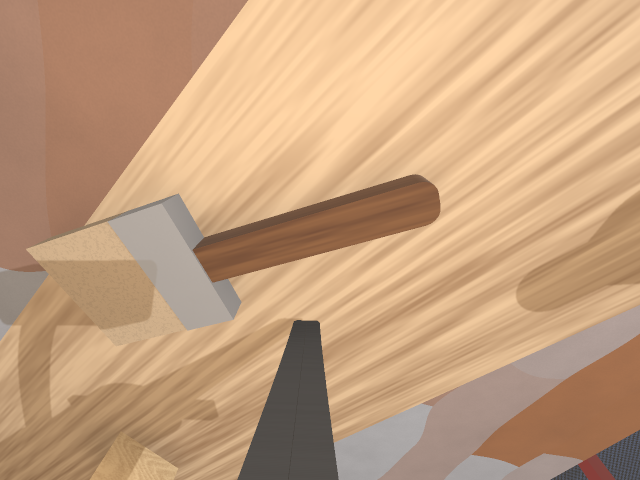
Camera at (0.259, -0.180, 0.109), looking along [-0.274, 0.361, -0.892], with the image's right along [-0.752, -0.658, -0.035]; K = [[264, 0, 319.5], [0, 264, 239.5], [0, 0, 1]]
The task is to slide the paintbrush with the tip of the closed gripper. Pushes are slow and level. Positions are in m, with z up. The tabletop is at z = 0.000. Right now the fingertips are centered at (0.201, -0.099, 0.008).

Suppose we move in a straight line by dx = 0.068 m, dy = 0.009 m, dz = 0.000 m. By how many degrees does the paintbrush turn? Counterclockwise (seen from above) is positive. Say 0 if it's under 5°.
0

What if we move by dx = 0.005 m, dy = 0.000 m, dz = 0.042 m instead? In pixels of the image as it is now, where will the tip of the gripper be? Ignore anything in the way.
(287, 398)
